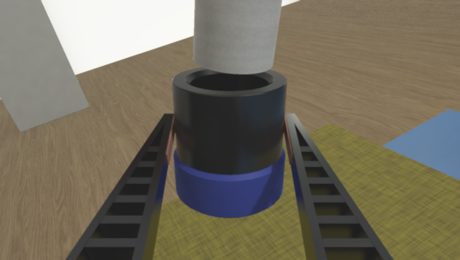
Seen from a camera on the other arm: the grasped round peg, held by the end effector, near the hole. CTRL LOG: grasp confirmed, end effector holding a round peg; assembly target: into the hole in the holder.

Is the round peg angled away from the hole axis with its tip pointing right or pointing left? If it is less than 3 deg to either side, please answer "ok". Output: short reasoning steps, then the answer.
Tip at (232, 60)
20 mm back along its center line: (237, 5)
If it were straight, that would be at (233, 4)
The difference has a component of 4.5 px right
At about 2.79 px/mm, that's 4.5 / 2.79 = 1.6 mm
Its rear end leans asin(1.6 / 20) = 5° that way, so its tip points left
Answer: left

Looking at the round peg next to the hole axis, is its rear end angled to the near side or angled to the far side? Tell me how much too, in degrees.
near side, 5 deg

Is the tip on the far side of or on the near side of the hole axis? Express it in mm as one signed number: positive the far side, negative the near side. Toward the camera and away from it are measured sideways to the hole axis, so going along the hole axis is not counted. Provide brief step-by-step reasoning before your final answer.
Tip at (232, 60), hole at (229, 78)
Gap along the axis ≈ 7.8 mm
Pushed straight in, it lands at (232, 80)
Its miss has a component of 2.1 px to the near side
Scale that way ≈ 0.66 px/mm
Offset = 2.1 / 0.66 = 3.2 mm
Answer: -3.2
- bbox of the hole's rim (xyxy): [189, 68, 269, 89]
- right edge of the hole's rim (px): (269, 78)
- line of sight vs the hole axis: 75 deg
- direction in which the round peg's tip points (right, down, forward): [-0.08, 0.87, 0.48]
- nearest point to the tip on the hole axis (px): (229, 58)
